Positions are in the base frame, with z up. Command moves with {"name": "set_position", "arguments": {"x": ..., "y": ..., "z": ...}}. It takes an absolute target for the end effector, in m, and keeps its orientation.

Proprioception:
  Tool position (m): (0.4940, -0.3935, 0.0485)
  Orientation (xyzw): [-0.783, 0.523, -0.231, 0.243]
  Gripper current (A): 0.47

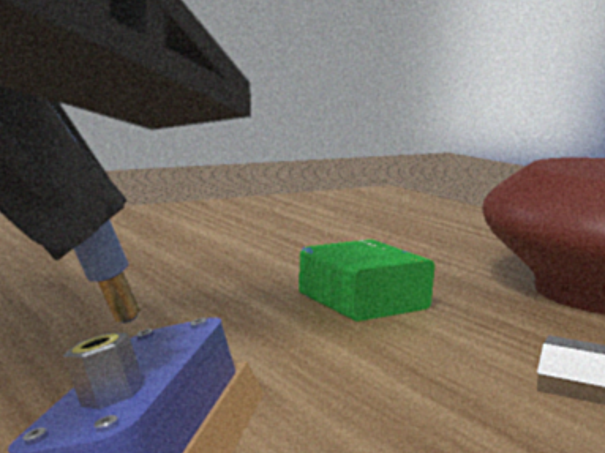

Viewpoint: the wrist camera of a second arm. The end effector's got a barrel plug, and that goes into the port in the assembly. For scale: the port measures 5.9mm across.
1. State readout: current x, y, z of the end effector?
(0.4940, -0.3935, 0.0485)
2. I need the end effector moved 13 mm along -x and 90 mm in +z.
{"name": "set_position", "arguments": {"x": 0.4810, "y": -0.3935, "z": 0.1385}}
